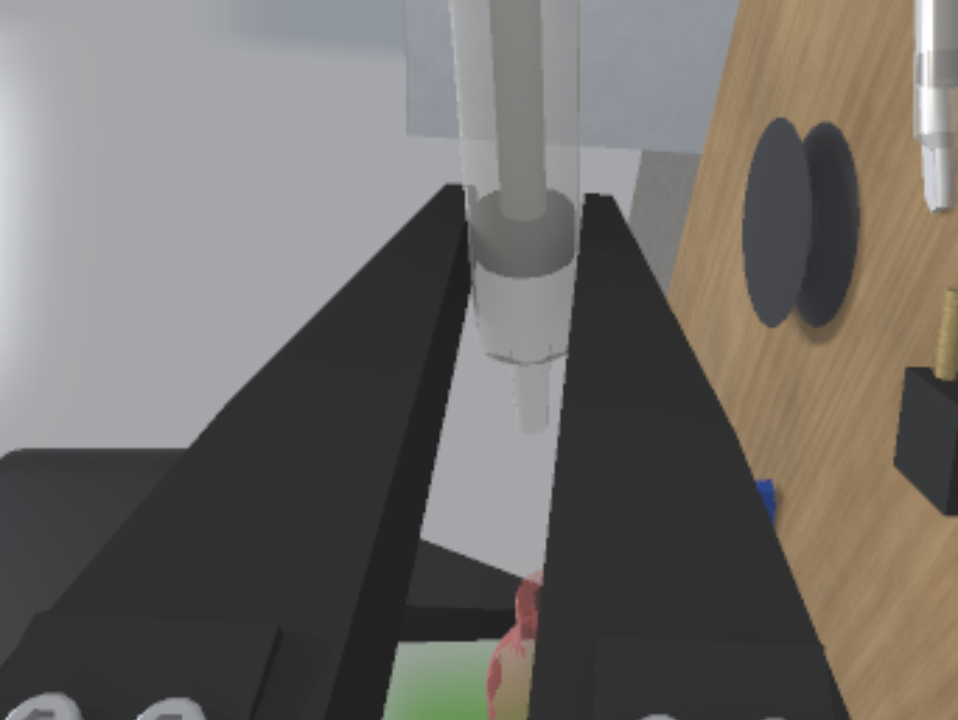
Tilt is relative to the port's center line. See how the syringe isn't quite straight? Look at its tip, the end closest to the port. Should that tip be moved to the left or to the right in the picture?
Left

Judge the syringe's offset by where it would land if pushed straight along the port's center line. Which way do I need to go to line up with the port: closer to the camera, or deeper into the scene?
Deeper into the scene.

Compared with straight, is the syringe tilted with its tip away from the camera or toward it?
It's tilted with its tip toward the camera.

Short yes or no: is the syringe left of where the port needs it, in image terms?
Yes

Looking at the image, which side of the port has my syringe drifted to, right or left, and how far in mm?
Left, 3.2 mm

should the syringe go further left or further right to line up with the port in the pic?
further right
